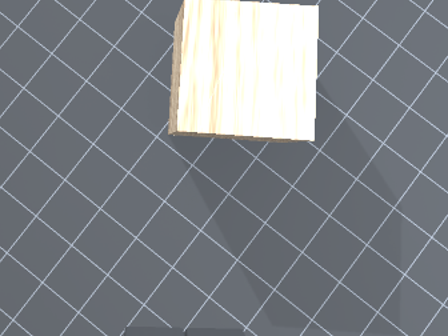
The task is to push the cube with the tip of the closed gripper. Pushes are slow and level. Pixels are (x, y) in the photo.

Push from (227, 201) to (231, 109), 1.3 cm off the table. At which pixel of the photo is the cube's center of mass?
(237, 75)

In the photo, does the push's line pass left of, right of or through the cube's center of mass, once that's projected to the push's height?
Through it

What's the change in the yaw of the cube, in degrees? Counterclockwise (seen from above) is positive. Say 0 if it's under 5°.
0
